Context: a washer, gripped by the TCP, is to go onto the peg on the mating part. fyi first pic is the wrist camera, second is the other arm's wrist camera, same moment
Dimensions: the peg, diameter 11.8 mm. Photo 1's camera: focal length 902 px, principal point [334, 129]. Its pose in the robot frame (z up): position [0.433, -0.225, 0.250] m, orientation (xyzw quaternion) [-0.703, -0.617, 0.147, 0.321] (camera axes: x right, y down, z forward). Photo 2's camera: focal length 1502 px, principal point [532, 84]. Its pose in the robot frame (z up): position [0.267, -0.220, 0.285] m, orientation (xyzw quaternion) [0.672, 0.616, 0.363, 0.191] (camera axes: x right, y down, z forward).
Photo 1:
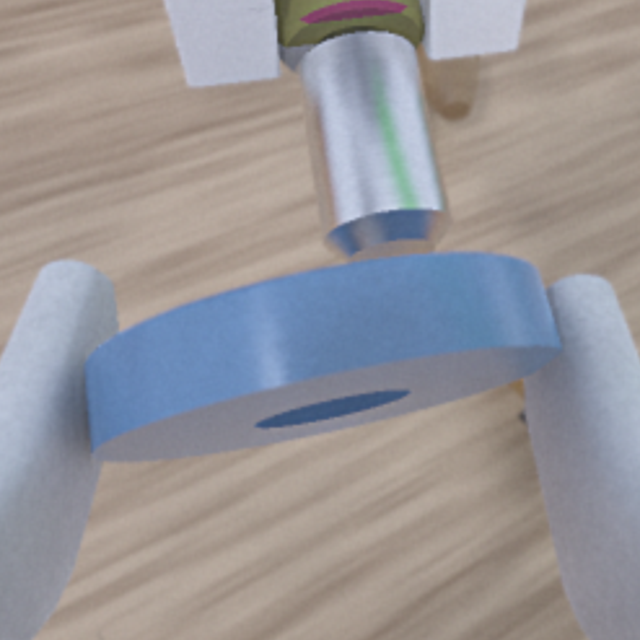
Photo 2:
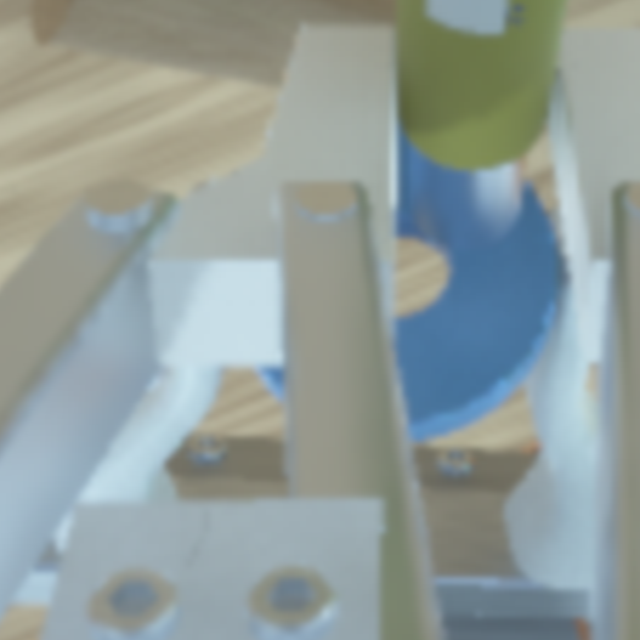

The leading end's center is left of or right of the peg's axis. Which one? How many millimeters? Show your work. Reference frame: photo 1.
Leading end at [316, 327], peg at [391, 255]
Gap along the axis ≈ 6.2 mm
Pushed straight on, it lands at [305, 253]
Its miss has a component of 84.6 px left
Scale that way ≈ 11.67 px/mm
Offset = 84.6 / 11.67 = 7.2 mm
Answer: Left, 7.2 mm
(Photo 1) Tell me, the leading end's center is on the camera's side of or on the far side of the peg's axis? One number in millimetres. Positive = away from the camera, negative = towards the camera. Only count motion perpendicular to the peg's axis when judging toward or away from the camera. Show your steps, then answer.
Photo 1: leading end at [316, 327], peg at [391, 255]
Photo 2: leading end at [393, 264], peg at [464, 209]
Let g be the gap along the axis, d the offset away from photo 1's camera, and s the offset to the right in photo 1
s ≈ -7.3 mm
In photo 1 it looks 4.6 mm out along the axis: 0.95 g + 0.3 d + 0.01 s = 4.6
In photo 2 it looks 6.6 mm out along the axis: 0.46 g - 0.89 d + 0.01 s = 6.6
Solving: g = 6.3 mm, d = -4.3 mm
Answer: -4.3
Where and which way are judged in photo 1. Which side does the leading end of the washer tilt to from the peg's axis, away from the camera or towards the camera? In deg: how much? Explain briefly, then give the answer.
Leading end at [316, 327]
10 mm back along its center line: [342, 456]
If it were straight, that would be at [335, 457]
The difference has a component of 0.7 px away from the camera
At about 1.59 px/mm, that's 0.7 / 1.59 = 0.4 mm
Its rear end leans asin(0.4 / 10) = 2° that way, so its leading end points towards the camera
Answer: Towards, 2°
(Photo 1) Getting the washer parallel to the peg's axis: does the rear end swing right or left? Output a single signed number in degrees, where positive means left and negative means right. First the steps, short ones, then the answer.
Leading end at [316, 327]
10 mm back along its center line: [342, 456]
If it were straight, that would be at [335, 457]
The difference has a component of 6.8 px right
At about 13.16 px/mm, that's 6.8 / 13.16 = 0.5 mm
Its rear end leans asin(0.5 / 10) = 3° that way, so its leading end points left
Answer: +3
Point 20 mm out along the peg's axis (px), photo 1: [437, 497]
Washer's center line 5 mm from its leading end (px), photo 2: [396, 281]
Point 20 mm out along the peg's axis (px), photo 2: [458, 286]
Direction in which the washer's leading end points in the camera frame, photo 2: [0.02, -0.49, -0.87]
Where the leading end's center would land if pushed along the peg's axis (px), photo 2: [393, 239]
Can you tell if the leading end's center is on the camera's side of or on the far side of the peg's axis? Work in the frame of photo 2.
Camera's side
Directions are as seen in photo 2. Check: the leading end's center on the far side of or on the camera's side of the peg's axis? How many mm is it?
Camera's side, 3.8 mm
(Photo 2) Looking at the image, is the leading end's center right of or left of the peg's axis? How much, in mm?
Left, 7.5 mm
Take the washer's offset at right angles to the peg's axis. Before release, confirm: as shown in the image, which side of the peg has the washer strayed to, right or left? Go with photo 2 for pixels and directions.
Left
